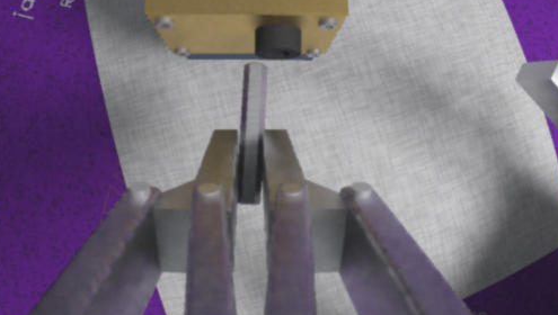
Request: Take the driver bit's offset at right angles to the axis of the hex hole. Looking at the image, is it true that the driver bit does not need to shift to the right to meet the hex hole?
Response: No
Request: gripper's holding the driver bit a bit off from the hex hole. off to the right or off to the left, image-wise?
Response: to the left
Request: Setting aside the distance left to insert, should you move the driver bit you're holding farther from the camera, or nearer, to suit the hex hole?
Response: Farther
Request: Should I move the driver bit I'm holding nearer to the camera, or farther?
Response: I should move it farther.
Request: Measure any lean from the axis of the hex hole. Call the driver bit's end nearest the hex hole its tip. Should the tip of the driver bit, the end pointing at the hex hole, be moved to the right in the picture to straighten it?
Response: No
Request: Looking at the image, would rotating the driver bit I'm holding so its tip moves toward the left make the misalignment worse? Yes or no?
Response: No
